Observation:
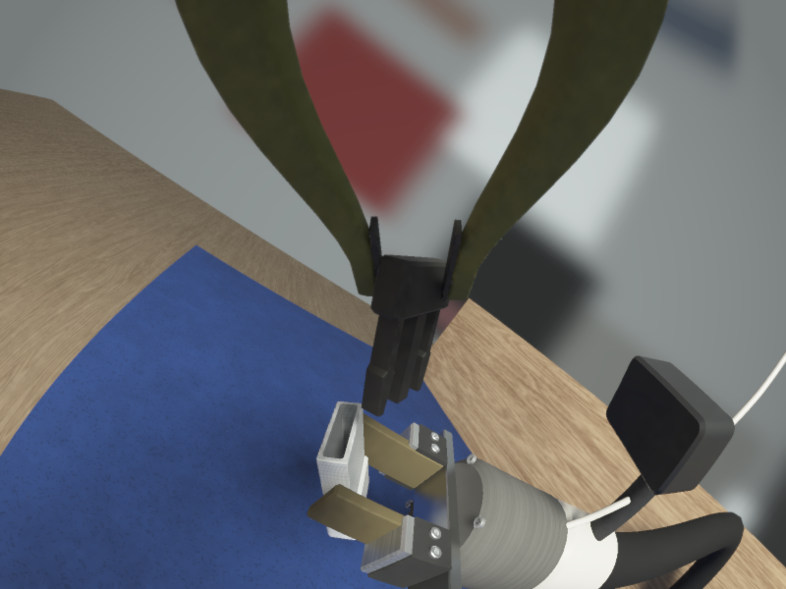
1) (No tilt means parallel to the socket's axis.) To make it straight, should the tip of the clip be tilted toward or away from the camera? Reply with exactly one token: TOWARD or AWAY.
AWAY

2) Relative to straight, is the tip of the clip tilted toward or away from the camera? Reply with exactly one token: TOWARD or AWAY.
TOWARD

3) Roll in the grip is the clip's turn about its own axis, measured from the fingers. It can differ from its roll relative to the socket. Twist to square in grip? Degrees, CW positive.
-28.6°

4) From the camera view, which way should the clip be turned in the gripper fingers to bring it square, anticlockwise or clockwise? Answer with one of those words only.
anticlockwise

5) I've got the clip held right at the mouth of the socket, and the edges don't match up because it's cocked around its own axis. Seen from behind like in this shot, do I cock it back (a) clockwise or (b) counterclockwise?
b

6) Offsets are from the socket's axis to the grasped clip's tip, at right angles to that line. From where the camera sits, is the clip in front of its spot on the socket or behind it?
in front

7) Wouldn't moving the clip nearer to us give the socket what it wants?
No

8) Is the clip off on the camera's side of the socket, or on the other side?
the camera's side

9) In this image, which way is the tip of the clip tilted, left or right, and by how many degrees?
Left, 10.3 degrees

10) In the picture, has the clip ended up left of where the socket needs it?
No
